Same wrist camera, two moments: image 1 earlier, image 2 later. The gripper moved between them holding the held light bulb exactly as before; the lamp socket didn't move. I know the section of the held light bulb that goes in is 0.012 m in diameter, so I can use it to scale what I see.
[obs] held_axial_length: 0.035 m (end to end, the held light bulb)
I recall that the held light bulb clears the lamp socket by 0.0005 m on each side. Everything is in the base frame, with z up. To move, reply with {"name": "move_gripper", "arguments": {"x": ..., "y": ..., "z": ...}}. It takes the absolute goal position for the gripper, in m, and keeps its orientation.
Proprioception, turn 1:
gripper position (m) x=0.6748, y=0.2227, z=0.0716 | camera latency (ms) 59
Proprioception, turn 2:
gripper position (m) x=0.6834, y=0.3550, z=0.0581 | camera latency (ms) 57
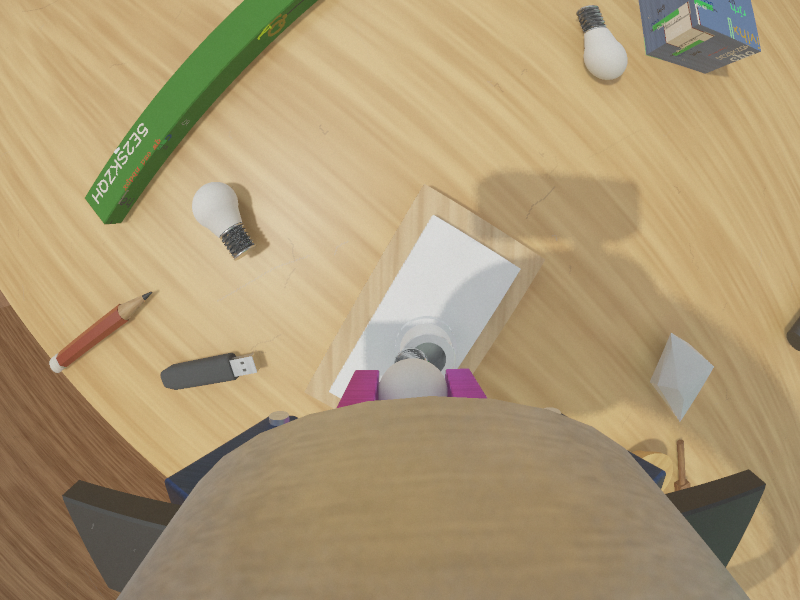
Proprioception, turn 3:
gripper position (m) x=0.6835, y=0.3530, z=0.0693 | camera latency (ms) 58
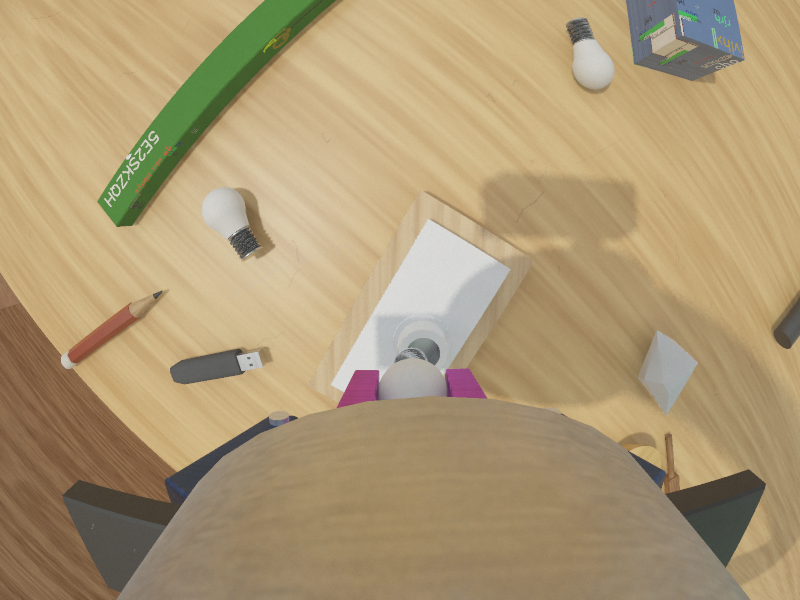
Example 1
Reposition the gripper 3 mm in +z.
{"name": "move_gripper", "arguments": {"x": 0.6835, "y": 0.3530, "z": 0.0723}}
